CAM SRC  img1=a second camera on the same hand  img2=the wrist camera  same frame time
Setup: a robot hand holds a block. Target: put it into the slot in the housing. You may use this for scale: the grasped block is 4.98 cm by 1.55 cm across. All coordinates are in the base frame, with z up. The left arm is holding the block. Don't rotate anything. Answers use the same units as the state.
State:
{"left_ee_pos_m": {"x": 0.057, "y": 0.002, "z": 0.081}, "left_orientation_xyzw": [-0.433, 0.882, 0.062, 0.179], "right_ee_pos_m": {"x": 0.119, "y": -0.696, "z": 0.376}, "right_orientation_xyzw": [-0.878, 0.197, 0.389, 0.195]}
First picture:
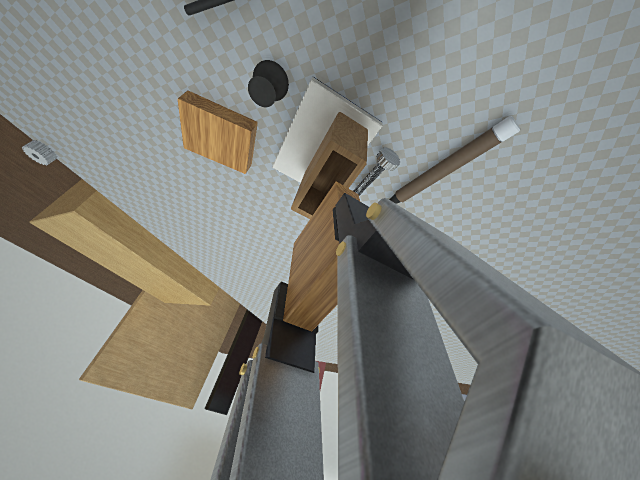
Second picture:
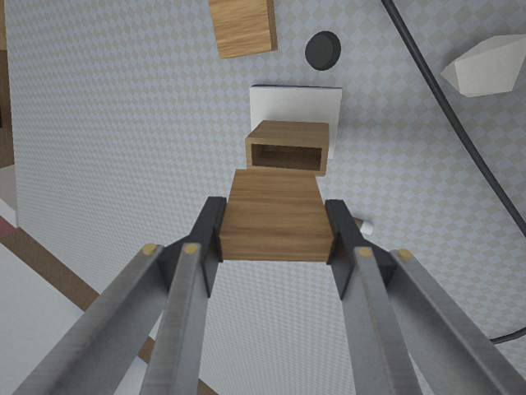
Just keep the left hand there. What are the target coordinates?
{"x": 0.057, "y": 0.002, "z": 0.081}
